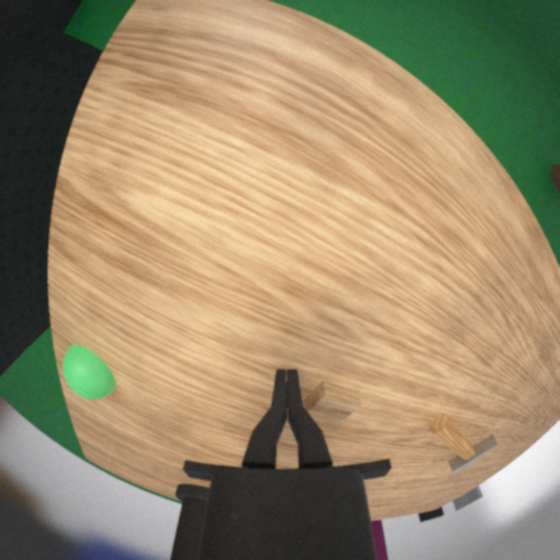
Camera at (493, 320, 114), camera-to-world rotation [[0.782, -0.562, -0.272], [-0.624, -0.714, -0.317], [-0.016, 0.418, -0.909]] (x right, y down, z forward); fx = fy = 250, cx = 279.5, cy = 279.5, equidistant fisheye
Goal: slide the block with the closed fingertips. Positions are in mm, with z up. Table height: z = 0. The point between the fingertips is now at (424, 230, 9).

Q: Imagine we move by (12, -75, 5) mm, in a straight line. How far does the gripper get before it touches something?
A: About 19 mm

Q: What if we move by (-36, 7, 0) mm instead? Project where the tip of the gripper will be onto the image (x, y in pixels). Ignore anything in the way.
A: (236, 393)

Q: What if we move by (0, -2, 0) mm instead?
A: (289, 380)
